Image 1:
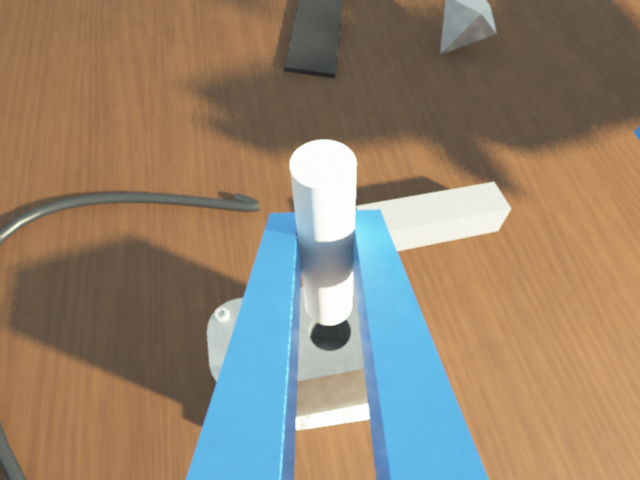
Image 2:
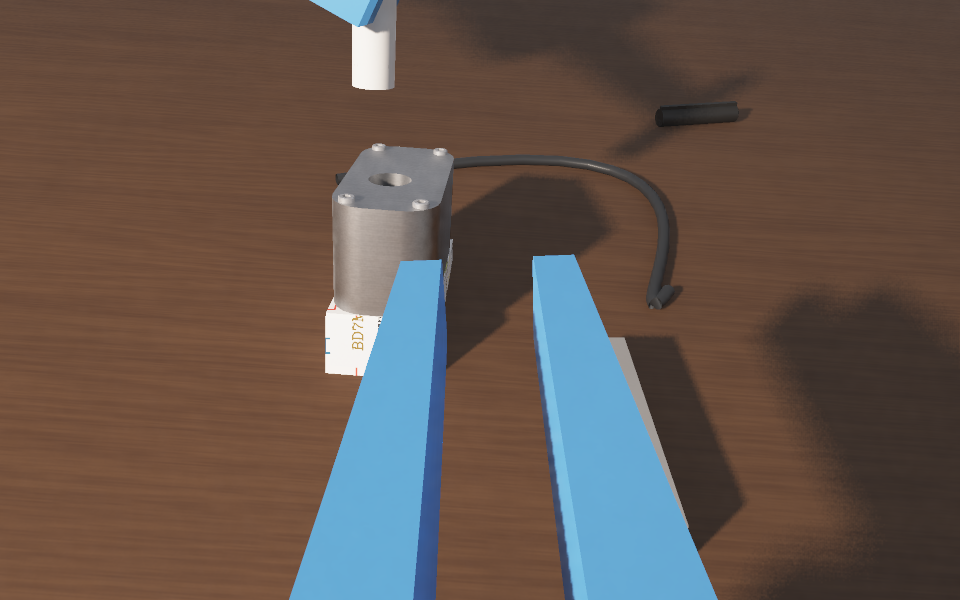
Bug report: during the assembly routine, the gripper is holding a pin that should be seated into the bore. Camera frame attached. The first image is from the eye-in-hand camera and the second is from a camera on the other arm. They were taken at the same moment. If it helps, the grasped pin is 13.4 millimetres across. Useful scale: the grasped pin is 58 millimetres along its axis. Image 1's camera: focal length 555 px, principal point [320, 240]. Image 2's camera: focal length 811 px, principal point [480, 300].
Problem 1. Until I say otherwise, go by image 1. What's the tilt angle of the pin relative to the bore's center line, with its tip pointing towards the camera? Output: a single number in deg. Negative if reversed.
0.7
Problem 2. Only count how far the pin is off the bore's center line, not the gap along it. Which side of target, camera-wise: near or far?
Near.
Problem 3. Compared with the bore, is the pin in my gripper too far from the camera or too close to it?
It's too close to the camera.
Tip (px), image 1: [328, 304]
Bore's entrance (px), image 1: [329, 331]
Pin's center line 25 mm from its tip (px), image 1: [326, 254]
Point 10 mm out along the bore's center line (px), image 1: [329, 317]
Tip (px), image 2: [373, 85]
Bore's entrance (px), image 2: [389, 179]
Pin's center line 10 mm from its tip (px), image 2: [373, 52]
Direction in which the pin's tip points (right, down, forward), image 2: [-0.07, 0.90, 0.44]
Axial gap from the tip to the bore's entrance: 30 mm
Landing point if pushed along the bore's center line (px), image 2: [373, 177]
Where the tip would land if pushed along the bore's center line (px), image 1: [330, 347]
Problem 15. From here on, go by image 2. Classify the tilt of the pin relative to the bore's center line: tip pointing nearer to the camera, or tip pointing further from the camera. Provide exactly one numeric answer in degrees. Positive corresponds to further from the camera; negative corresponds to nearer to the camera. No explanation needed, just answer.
0.2
